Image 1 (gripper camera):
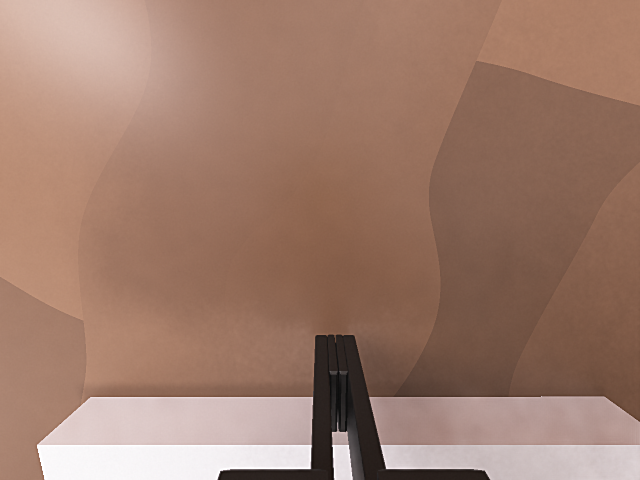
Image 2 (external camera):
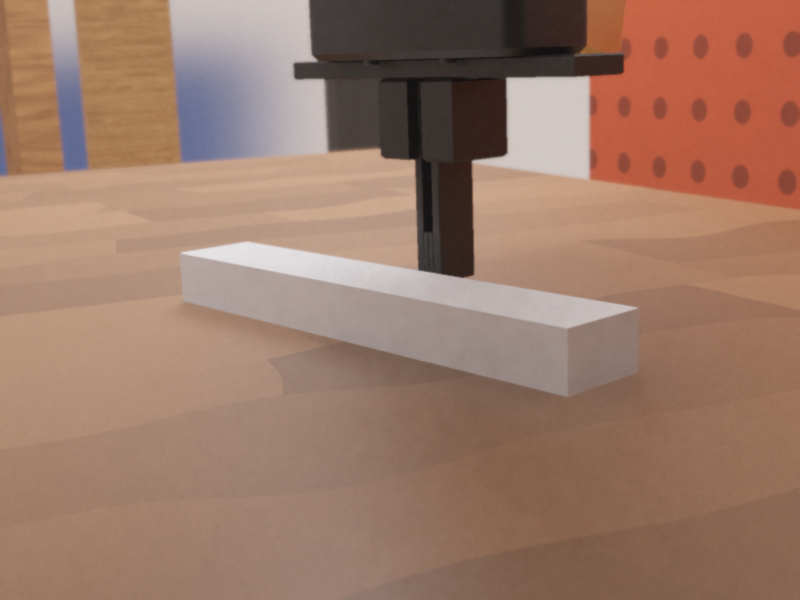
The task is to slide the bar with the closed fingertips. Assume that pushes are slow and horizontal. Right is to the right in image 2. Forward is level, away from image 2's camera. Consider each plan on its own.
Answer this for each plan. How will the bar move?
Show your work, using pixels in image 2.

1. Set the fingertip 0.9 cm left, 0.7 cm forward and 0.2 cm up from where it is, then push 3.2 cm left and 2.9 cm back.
Center of mass: (375, 303)
Path: (418, 268) to (316, 289)
Looking along the push, its line passes 1.6 cm right of the center of mass.
Pushing on the right turns it counterclockwise.
Answer: It slides, and turns counterclockwise by about 20° (seen from above).

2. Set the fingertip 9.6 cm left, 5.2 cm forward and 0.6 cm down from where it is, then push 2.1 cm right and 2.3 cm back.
Center of mass: (375, 303)
Path: (181, 274) to (228, 285)
The line of the push goes through the center of mass.
That leaves almost no lever to turn it.
Answer: It slides along with almost no turn.

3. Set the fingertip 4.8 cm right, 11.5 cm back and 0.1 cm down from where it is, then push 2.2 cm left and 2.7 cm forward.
Center of mass: (375, 303)
Path: (678, 372) to (563, 345)
The line of the push goes through the center of mass.
That leaves almost no lever to turn it.
Answer: It slides along with almost no turn.
